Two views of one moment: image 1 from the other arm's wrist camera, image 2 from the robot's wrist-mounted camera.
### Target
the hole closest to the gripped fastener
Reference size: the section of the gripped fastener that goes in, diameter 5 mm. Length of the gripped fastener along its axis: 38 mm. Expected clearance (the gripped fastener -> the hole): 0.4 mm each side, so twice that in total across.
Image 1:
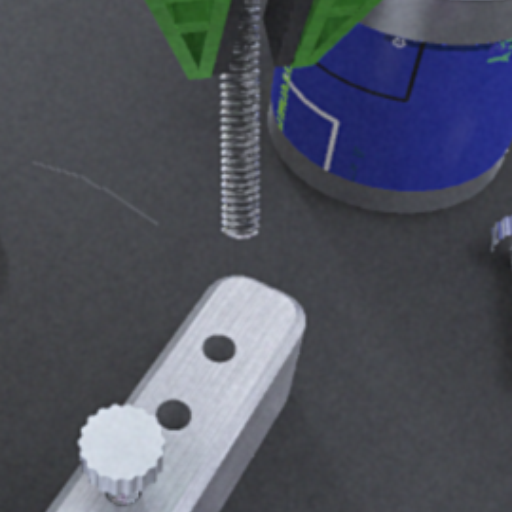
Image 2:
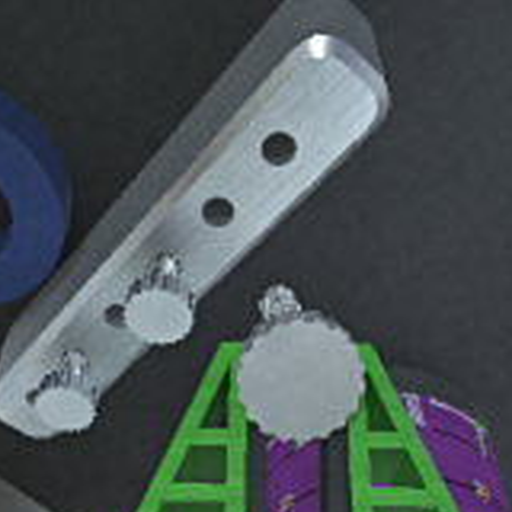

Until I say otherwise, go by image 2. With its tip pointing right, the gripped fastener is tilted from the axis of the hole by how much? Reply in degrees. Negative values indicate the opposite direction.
-3
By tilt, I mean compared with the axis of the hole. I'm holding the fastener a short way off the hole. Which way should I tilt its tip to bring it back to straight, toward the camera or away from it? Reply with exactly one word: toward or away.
toward
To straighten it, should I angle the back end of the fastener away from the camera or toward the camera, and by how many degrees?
Away from the camera, 26 degrees
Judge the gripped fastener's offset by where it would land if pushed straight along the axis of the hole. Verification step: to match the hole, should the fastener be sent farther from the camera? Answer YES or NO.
NO
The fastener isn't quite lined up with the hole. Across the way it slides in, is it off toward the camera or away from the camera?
away
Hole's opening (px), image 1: (219, 348)
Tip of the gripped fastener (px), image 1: (240, 231)
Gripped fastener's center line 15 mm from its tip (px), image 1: (240, 124)
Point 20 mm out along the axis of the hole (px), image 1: (228, 273)
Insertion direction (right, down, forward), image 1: [-0.01, 0.60, 0.80]
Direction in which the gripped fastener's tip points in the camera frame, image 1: [0.05, 0.89, 0.46]
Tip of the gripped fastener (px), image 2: (278, 303)
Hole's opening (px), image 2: (278, 149)
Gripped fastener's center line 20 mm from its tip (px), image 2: (288, 338)
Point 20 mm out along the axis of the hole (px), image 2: (281, 215)
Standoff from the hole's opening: 34.7 mm
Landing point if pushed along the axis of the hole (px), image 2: (275, 175)
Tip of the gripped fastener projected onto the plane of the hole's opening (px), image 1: (222, 371)
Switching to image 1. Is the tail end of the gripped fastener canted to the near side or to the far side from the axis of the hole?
Far side
